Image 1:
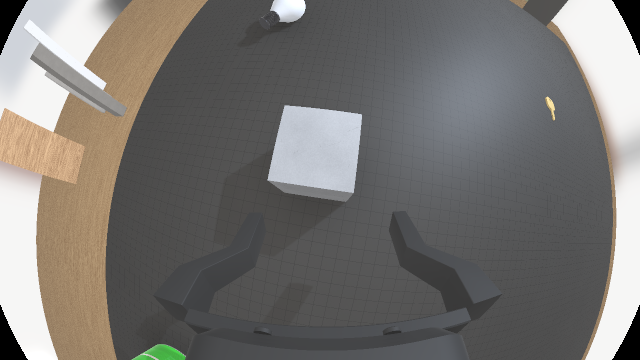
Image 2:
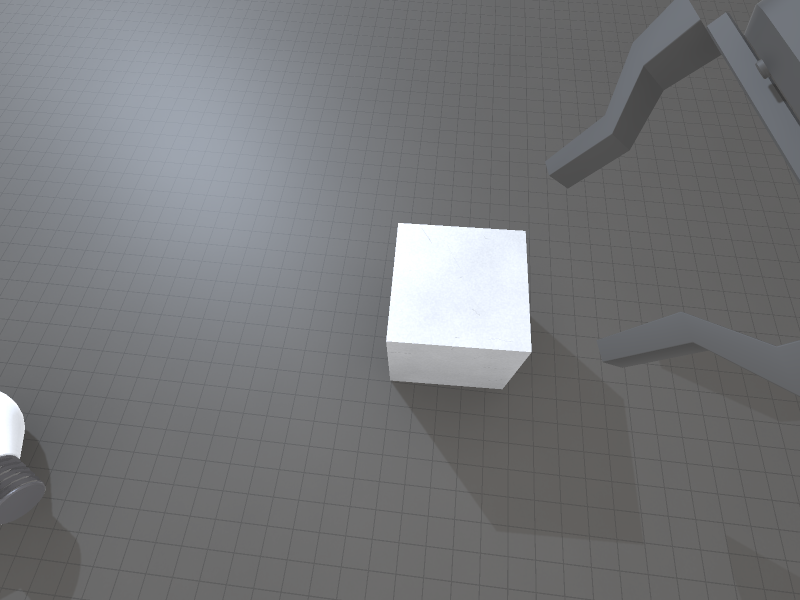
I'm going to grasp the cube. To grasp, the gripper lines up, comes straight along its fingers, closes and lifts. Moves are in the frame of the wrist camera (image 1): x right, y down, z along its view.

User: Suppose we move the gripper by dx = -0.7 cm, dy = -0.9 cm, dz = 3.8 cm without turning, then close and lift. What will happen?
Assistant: It slips out as the fingers close.

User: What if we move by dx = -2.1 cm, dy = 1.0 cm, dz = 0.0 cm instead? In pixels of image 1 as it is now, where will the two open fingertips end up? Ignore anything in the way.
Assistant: [230, 237] and [352, 241]

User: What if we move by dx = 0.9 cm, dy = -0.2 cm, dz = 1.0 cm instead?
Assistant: [284, 215] and [400, 213]

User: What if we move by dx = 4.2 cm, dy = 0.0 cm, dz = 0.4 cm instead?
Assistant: [343, 222] and [451, 216]

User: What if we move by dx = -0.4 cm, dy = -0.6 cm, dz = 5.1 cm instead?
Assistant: [276, 201] and [364, 201]

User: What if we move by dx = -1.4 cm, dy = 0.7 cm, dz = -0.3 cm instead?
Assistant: [239, 234] and [365, 236]
